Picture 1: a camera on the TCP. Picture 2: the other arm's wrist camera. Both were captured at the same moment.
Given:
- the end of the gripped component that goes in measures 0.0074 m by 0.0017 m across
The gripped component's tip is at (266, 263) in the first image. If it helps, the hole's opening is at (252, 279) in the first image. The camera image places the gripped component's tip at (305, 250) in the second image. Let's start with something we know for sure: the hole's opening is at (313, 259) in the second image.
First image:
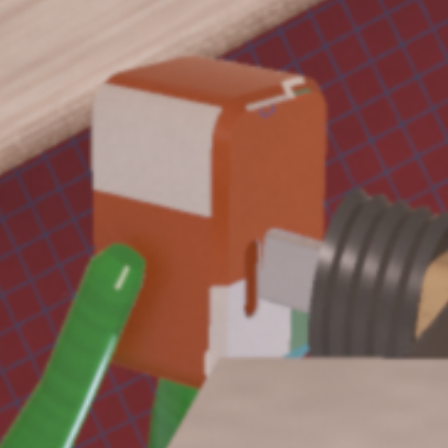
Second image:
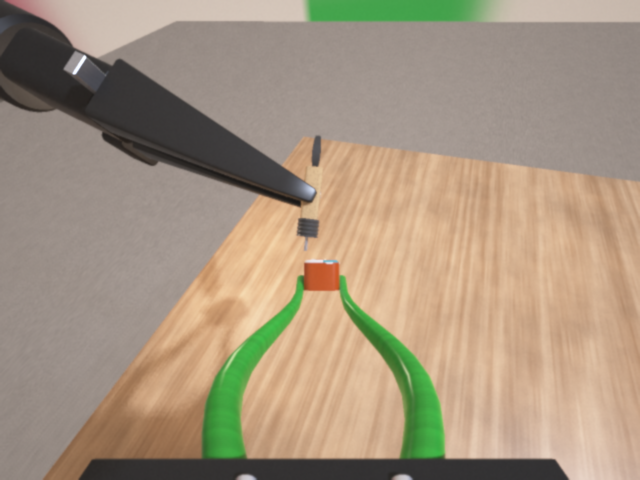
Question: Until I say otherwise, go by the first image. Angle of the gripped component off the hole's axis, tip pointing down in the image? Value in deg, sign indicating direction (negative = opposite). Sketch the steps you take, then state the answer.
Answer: Tip at (266, 263)
10 mm back along its center line: (358, 290)
If it were straight, that would be at (353, 285)
The difference has a component of 3.2 px down in the image
At about 10.53 px/mm, that's 3.2 / 10.53 = 0.3 mm
Its tail end leans asin(0.3 / 10) = 2° that way, so its tip points up in the image
Final answer: -2
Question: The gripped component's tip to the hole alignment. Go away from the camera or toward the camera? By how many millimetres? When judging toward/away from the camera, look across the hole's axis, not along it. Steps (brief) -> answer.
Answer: The first image: tip at (266, 263), hole at (252, 279)
The second image: tip at (305, 250), hole at (313, 259)
Let g be the gap along the axis, d the offset away from the first image's camera, and s the offset downward in the first image
s ≈ -1.8 mm
In the first image it looks 0.9 mm out along the axis: 0.83 g + 0.55 d = 0.9
In the second image it looks -5.0 mm across the axis (right is positive): 0.91 d - 0.42 s = -5.0
Solving: g = 5.3 mm, d = -6.3 mm
Final answer: Away, 6.3 mm
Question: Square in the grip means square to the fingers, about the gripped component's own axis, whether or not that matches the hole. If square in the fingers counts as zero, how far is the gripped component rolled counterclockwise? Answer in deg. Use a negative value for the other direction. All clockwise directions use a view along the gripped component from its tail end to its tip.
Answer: 1
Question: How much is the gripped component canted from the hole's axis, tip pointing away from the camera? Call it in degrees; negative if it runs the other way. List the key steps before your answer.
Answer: Tip at (266, 263)
10 mm back along its center line: (358, 290)
If it were straight, that would be at (353, 285)
The difference has a component of 7.4 px away from the camera
At about 5.32 px/mm, that's 7.4 / 5.32 = 1.4 mm
Its tail end leans asin(1.4 / 10) = 8° that way, so its tip points toward the camera
Final answer: -8
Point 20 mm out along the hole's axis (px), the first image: (421, 322)
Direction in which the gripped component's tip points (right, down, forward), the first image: [-0.93, -0.25, 0.26]
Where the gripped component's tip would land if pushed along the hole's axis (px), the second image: (305, 259)
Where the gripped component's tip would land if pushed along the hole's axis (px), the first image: (222, 252)
